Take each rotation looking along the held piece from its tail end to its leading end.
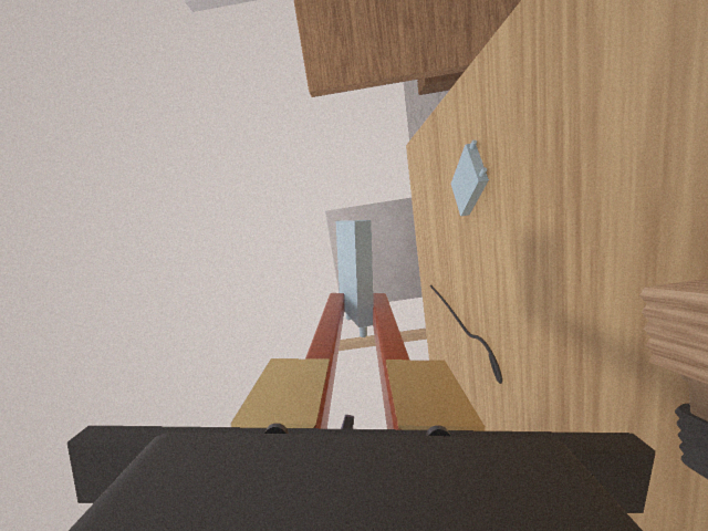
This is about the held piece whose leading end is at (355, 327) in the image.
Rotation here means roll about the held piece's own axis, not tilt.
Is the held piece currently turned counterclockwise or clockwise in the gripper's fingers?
counterclockwise
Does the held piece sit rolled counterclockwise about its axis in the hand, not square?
yes
